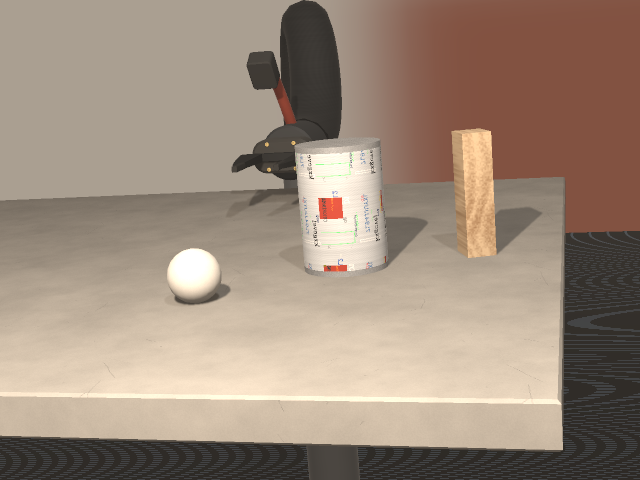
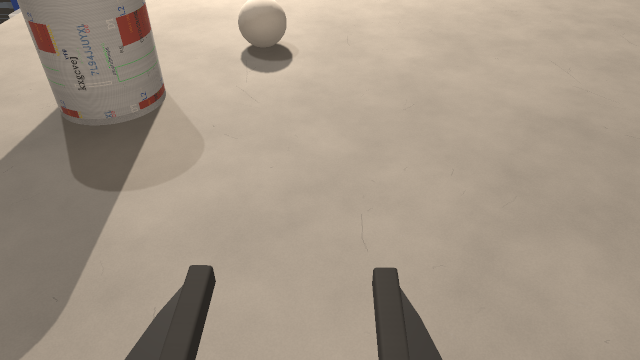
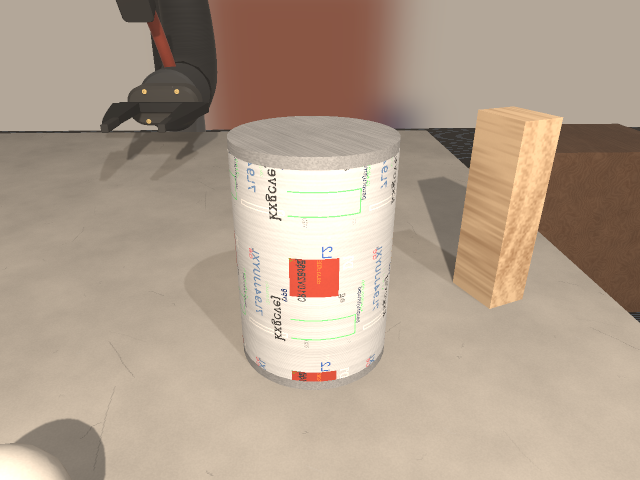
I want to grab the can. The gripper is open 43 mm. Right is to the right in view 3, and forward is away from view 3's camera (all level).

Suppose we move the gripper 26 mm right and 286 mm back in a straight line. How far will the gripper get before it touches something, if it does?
All the way
